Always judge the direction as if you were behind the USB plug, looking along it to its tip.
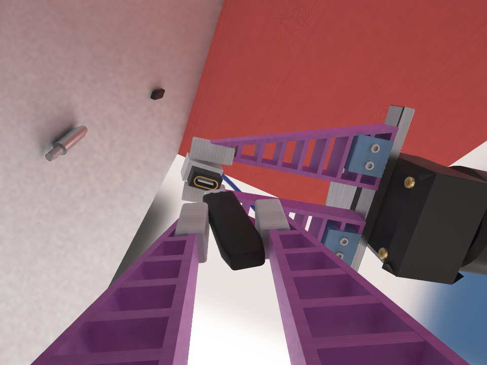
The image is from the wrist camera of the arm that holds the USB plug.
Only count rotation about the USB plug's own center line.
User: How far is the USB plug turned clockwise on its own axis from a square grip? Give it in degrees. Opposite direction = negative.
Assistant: 0
